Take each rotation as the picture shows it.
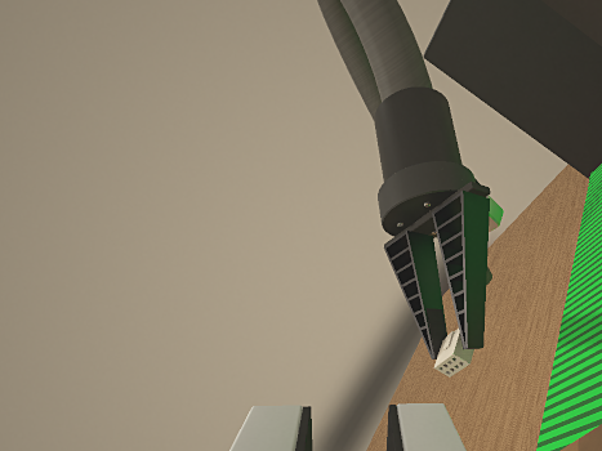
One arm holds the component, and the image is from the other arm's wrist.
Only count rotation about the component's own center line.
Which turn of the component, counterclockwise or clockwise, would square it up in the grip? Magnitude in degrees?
13° clockwise
